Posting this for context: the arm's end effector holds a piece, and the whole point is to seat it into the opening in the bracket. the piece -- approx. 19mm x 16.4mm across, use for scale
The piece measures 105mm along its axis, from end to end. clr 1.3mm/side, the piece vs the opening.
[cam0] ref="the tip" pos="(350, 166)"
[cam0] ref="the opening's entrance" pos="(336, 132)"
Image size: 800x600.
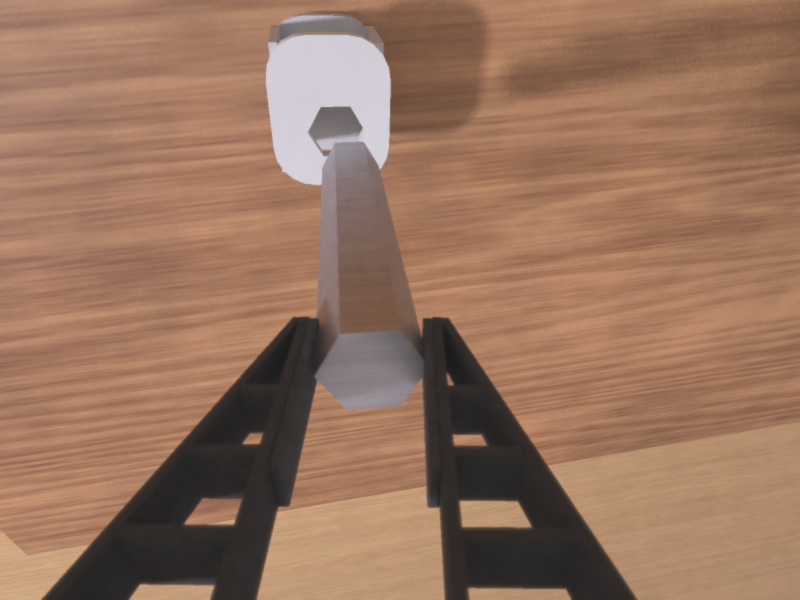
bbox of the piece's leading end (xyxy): [323, 141, 376, 190]
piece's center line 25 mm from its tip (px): (353, 193)
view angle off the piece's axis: 18.2°
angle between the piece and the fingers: 7.4°
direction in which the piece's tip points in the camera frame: [-0.12, -0.54, 0.83]
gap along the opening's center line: 30.1 mm
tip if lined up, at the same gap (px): (342, 164)
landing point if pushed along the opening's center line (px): (343, 134)
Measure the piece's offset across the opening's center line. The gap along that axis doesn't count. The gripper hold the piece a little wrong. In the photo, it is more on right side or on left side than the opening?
Right side
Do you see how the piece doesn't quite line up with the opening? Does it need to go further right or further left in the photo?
It needs to go further left.
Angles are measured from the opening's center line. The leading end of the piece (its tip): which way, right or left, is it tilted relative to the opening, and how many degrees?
Right, 2.1°
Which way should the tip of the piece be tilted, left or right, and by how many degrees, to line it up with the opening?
Left, 2.1 degrees
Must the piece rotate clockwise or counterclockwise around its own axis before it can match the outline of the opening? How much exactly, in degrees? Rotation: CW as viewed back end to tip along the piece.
1.7° clockwise
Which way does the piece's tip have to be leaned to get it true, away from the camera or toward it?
Toward
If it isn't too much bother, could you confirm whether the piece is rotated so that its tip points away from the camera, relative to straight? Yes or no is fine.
Yes
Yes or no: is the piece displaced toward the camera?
No
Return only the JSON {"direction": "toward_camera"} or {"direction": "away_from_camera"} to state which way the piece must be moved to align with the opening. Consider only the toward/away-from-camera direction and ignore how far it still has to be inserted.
{"direction": "toward_camera"}
